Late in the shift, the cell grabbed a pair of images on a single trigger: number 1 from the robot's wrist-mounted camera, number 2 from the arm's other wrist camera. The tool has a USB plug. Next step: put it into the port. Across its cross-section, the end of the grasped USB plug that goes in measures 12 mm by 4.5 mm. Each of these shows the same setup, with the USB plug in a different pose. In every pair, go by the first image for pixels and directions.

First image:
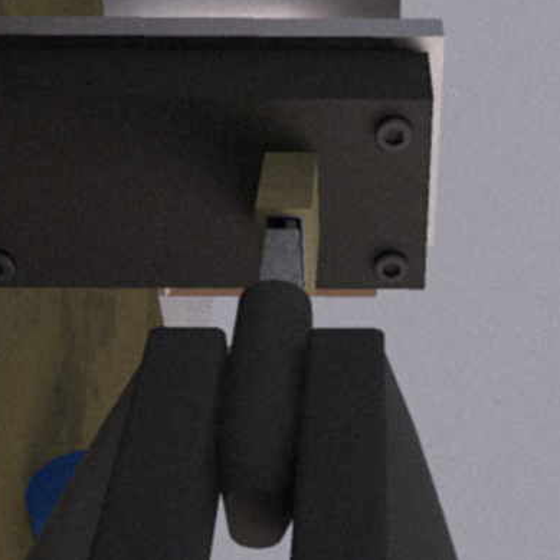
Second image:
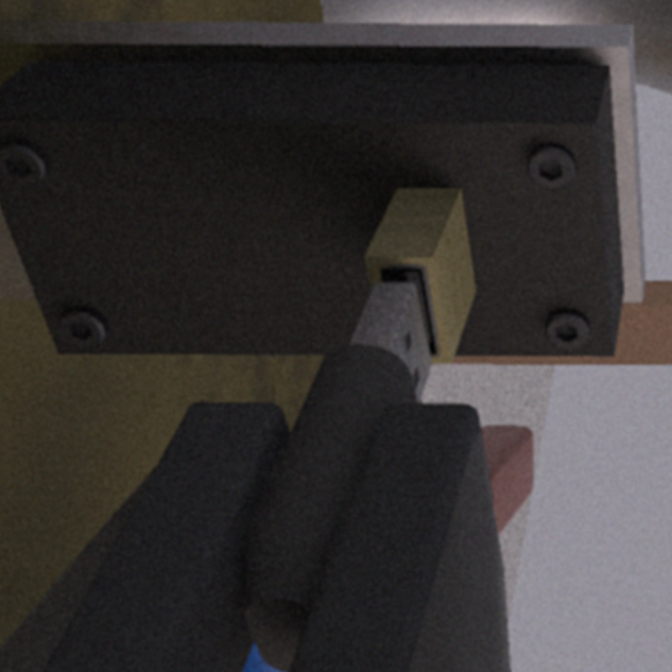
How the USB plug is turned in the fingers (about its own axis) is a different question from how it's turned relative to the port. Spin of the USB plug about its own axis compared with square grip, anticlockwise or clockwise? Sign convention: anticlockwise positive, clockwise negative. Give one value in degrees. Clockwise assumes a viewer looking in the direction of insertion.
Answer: 0

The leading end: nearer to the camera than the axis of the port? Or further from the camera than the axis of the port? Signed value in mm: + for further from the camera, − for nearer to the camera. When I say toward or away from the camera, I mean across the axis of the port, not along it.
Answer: 0
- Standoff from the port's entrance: 2 mm

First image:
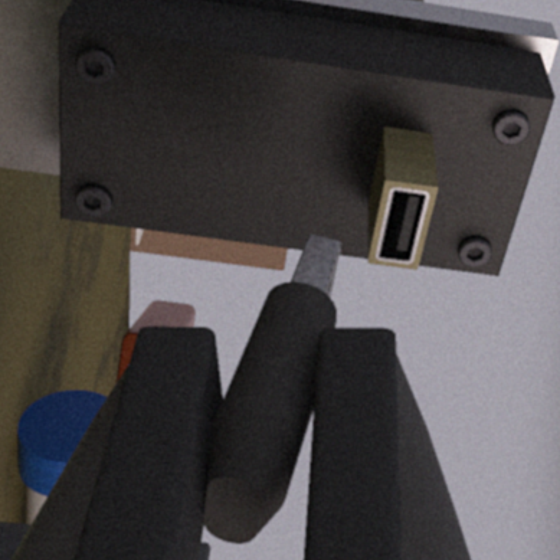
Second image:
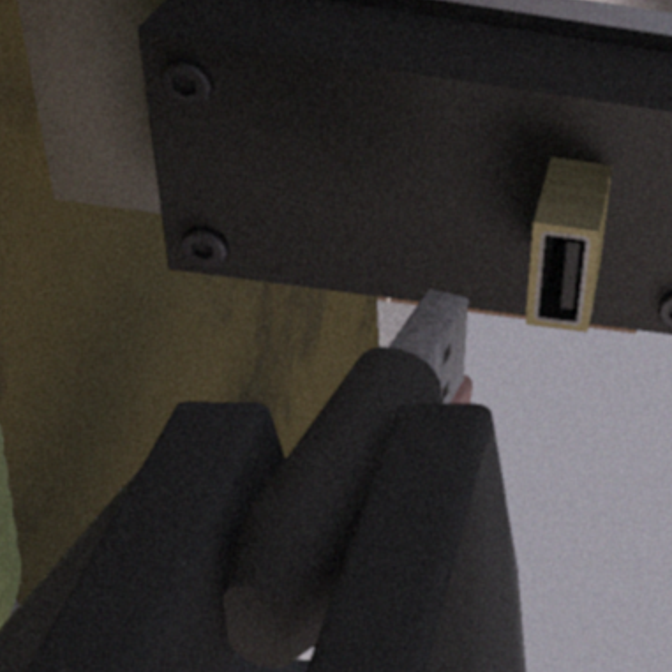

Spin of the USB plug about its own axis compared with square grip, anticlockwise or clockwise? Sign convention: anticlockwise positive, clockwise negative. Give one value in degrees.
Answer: -10

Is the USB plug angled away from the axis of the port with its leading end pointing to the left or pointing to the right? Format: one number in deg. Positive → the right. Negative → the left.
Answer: 10

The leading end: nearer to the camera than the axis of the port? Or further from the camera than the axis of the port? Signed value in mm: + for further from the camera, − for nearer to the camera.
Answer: 1
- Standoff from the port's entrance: 9 mm

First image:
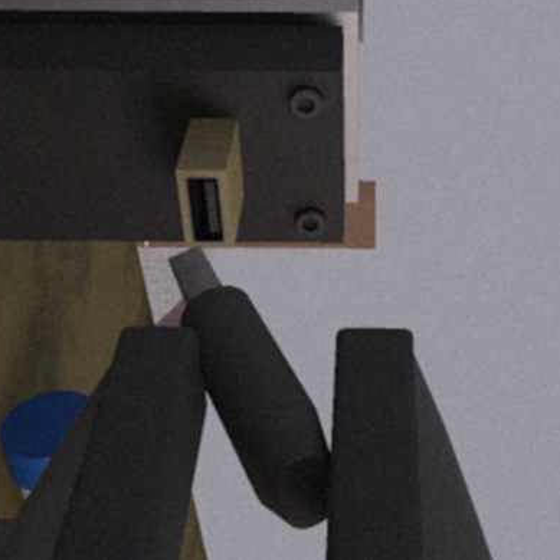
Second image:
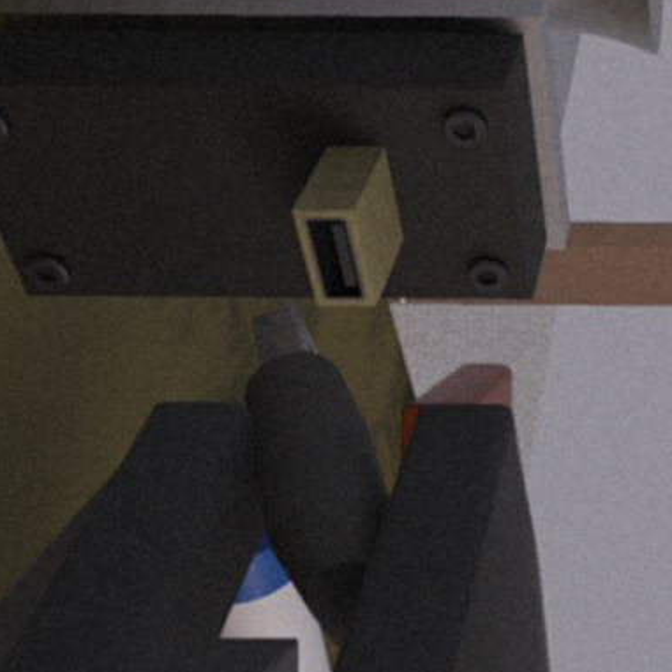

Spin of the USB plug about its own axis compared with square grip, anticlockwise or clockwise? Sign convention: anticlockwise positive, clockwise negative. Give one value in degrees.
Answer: 12

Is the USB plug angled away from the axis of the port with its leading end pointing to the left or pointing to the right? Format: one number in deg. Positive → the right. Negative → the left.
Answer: -23

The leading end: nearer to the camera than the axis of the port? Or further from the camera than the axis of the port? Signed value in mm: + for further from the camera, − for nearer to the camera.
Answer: -3
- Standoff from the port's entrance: 20 mm

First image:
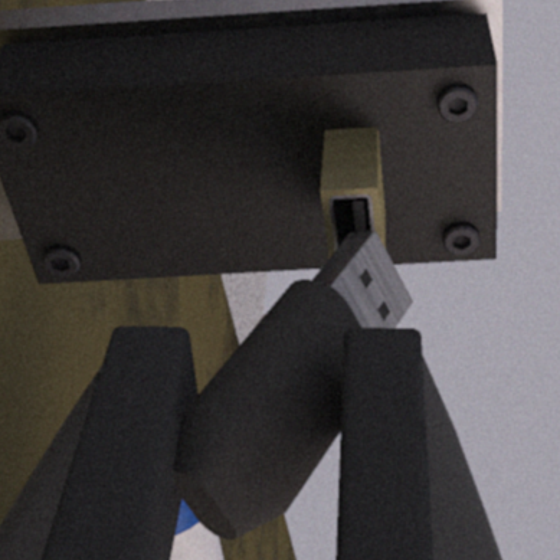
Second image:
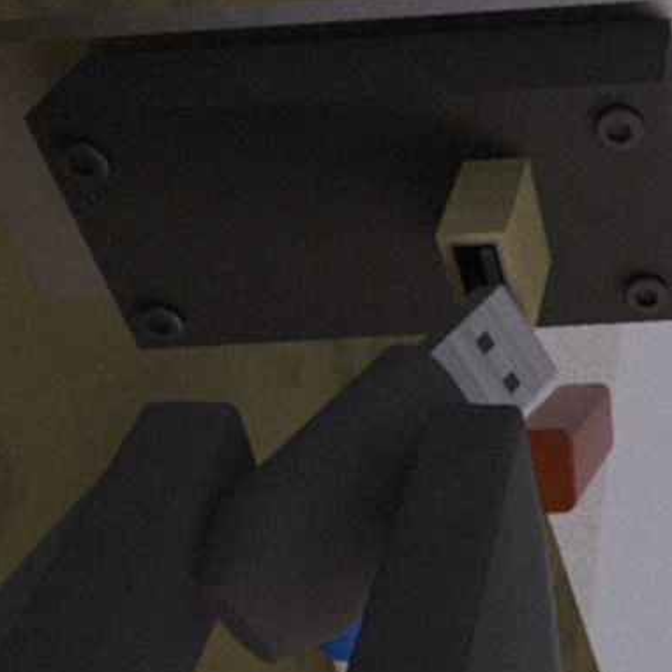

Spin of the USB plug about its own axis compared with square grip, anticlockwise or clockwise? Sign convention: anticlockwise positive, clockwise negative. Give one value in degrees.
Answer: 29

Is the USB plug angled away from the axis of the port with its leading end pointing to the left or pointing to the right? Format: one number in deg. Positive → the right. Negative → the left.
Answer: 29

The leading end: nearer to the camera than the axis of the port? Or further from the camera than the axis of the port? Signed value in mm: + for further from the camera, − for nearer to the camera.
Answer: 3
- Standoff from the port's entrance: 3 mm

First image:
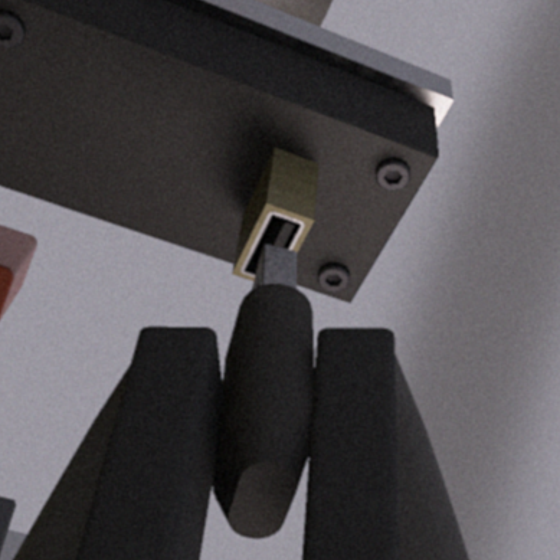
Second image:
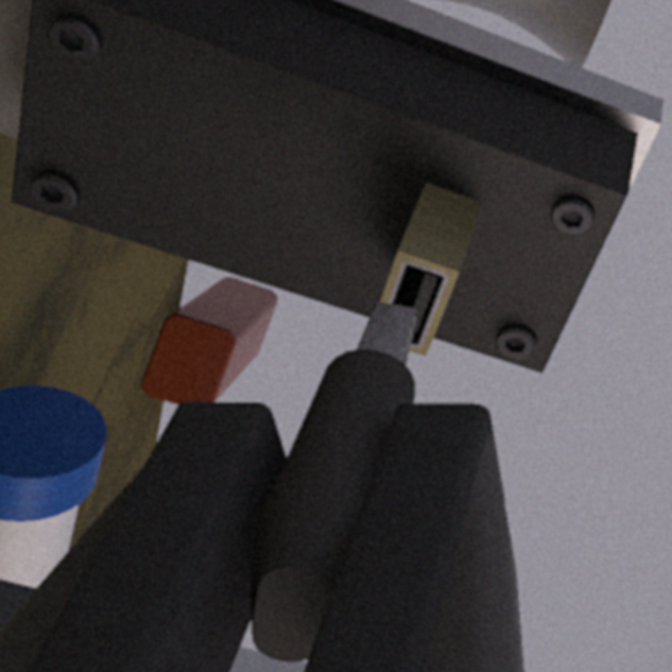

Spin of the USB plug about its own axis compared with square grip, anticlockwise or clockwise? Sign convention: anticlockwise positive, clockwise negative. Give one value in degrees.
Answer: -16

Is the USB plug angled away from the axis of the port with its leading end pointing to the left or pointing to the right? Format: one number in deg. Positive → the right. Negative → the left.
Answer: -3

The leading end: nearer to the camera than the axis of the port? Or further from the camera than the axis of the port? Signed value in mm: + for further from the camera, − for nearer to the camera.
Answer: -4
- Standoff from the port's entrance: 13 mm
